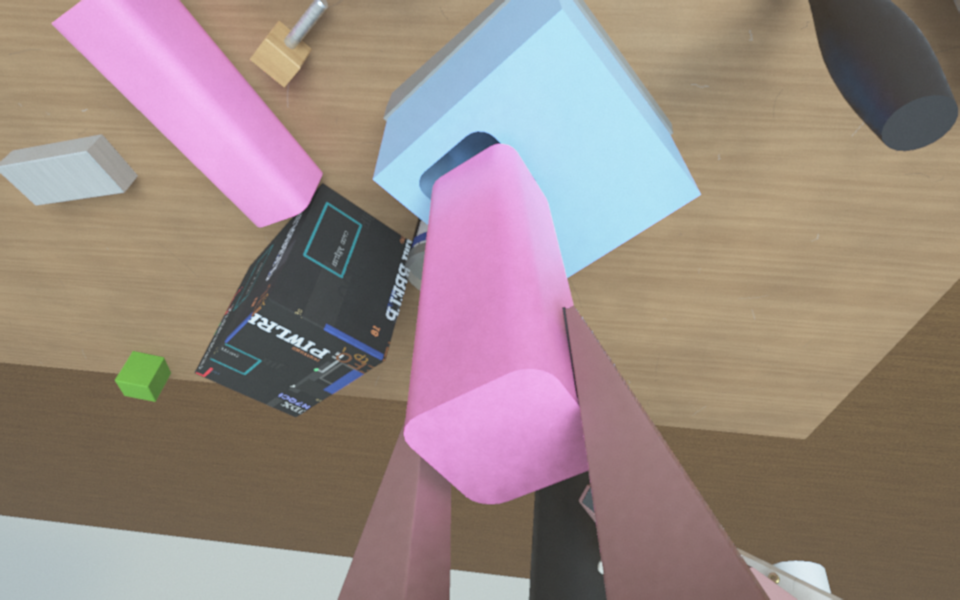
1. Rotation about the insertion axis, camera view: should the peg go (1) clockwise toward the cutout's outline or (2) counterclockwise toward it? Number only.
2

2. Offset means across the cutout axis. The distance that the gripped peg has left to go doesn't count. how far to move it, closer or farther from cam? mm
closer, 2.1 mm

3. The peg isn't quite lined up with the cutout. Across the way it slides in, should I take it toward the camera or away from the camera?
toward

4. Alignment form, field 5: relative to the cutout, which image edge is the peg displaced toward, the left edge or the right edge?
Right edge

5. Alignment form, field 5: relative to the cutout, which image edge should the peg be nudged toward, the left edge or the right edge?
Left edge

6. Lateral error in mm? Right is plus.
4.5 mm

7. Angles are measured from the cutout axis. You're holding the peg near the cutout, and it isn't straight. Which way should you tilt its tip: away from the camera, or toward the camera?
toward
